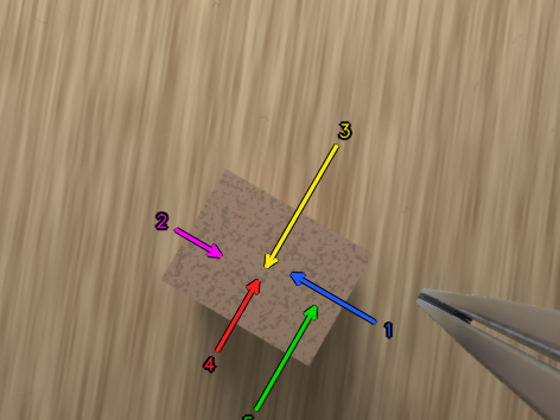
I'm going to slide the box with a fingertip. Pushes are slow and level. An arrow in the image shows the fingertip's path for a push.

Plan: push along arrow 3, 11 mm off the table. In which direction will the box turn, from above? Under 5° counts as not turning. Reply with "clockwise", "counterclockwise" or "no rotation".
no rotation
